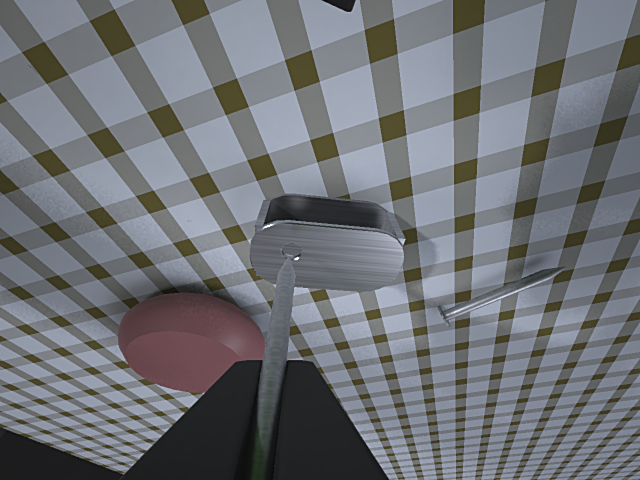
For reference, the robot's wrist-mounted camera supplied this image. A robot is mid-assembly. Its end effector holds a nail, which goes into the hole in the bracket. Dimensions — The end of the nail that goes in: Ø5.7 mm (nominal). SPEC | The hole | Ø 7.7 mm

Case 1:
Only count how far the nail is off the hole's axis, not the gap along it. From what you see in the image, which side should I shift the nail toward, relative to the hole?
The right
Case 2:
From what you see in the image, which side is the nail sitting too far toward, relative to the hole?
The left
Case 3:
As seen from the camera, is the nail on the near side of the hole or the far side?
near
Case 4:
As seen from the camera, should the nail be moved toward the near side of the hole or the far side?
far
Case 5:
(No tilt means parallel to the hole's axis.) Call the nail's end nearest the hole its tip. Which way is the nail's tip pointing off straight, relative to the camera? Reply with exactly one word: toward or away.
toward
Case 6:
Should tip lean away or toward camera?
away
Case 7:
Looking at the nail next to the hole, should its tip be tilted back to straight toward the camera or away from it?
Its tip should be tilted back away from the camera.
